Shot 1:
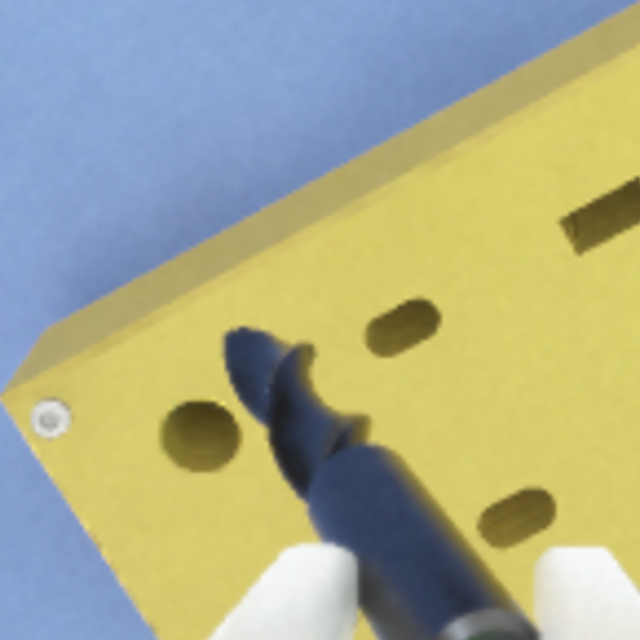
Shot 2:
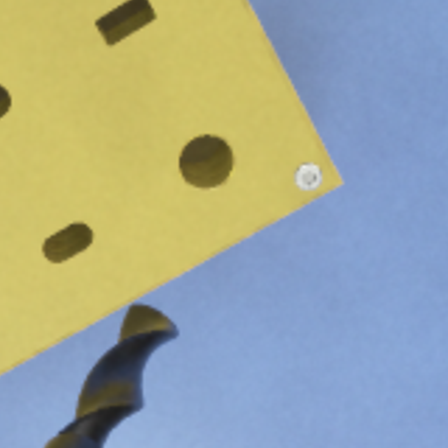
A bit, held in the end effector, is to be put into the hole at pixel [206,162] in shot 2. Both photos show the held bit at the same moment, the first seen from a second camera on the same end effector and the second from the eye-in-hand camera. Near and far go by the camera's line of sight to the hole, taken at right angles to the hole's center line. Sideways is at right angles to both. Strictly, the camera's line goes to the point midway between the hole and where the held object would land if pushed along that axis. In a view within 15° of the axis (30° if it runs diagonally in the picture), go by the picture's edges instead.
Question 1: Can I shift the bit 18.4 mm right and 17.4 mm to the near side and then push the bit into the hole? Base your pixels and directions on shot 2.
No. Tilt the bit's rear end 18° right, pivoting on its leading end. Then make that move, and slide it straight in.
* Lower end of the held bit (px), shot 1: (262, 351)
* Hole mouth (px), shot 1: (200, 437)
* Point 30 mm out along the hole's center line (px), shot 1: (160, 542)
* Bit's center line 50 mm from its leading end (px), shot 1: (365, 503)
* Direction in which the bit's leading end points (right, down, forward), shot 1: [-0.32, -0.12, 0.94]
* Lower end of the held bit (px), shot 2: (154, 321)
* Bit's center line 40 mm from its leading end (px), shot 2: (92, 434)
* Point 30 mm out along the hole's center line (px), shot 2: (227, 204)
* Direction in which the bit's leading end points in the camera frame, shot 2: [0.31, -0.43, 0.85]
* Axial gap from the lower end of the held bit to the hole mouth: 26.4 mm
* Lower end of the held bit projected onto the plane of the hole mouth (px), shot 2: (144, 273)
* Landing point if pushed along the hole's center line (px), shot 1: (286, 279)
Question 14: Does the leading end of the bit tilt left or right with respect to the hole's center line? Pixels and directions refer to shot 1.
Left
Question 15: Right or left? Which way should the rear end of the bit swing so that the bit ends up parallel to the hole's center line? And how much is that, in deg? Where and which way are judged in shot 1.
Left, 15°
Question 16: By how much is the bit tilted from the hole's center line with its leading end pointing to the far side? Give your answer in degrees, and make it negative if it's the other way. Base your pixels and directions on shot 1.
10
